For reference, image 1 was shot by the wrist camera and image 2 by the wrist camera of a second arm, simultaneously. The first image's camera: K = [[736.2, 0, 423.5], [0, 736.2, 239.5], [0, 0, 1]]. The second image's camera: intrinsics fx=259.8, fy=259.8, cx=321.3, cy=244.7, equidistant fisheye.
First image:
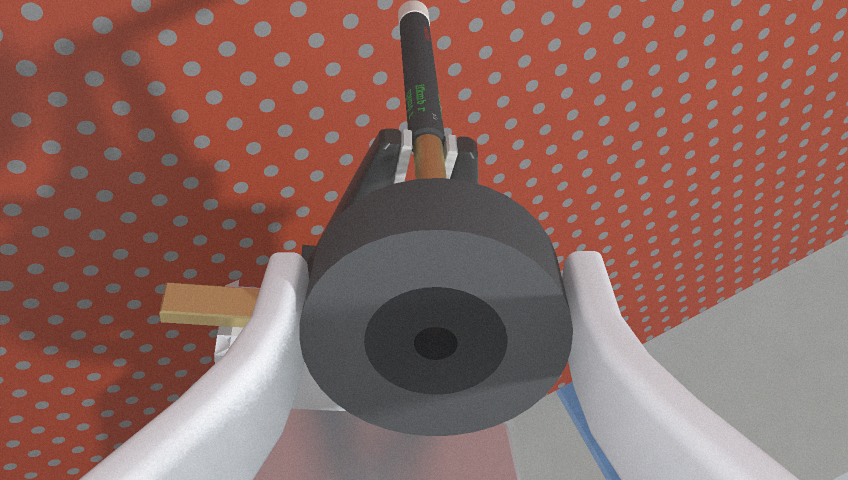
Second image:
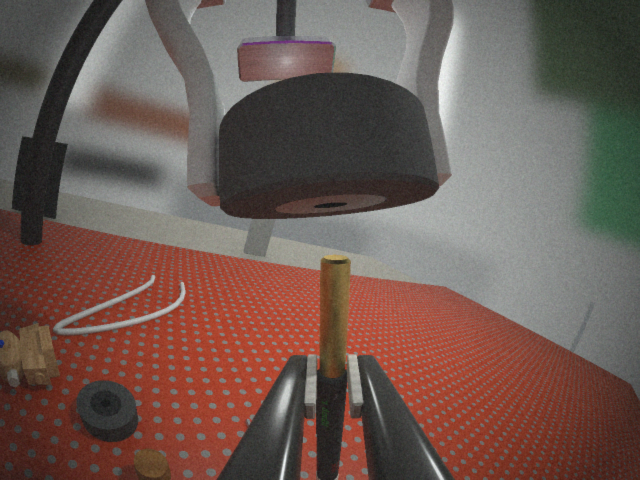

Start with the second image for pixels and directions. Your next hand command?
Swing the held roller's rear end 6° right and 10° toward the camera, pivoting on its leading end. Move the held roller 0.13 cm right. Then guide it straight on.
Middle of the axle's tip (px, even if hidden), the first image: (437, 240)
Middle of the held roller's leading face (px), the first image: (435, 283)
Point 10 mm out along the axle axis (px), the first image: (441, 278)
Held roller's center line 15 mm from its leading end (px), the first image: (435, 337)
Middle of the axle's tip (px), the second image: (335, 257)
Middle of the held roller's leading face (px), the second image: (330, 205)
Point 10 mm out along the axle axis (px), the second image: (336, 211)
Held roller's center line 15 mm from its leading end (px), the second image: (323, 139)
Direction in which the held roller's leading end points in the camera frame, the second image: [0.09, 1.00, 0.01]
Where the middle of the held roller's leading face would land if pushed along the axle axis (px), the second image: (329, 257)
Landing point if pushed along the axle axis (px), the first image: (431, 240)
